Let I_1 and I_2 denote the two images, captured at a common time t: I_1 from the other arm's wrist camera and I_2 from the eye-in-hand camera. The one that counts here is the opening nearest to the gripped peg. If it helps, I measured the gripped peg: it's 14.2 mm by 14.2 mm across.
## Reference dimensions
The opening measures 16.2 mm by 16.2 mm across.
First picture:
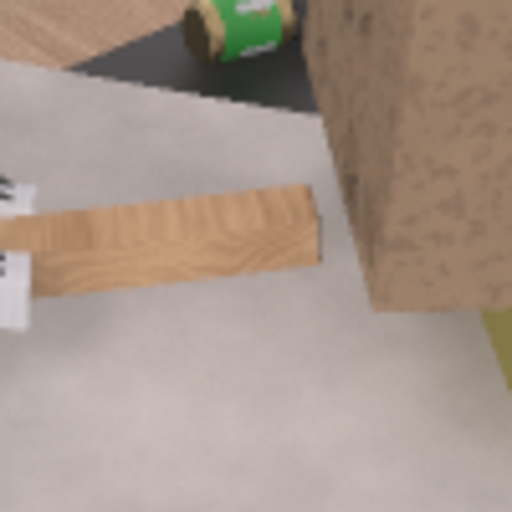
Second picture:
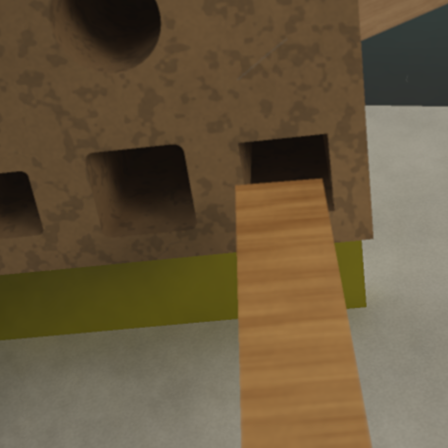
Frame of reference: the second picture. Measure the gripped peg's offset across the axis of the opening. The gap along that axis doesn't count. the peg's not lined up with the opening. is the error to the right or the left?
to the left
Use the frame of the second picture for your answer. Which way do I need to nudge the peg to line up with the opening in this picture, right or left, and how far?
Right, 1.4 mm
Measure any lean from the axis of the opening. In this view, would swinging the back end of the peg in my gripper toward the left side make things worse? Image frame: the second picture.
No
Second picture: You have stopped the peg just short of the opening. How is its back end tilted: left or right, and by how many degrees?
Right, 2°
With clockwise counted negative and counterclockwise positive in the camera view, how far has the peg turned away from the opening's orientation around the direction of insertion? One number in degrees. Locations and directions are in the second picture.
-3°
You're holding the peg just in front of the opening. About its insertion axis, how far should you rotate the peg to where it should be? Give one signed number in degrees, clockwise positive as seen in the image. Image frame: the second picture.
-3°
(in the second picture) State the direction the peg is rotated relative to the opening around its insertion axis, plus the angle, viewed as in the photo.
clockwise, 3°
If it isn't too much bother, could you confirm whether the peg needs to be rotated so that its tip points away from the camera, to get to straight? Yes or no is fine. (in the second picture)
Yes
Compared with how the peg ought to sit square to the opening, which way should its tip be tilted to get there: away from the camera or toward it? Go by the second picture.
Away from the camera
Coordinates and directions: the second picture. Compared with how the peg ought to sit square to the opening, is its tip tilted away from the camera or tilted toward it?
Toward it
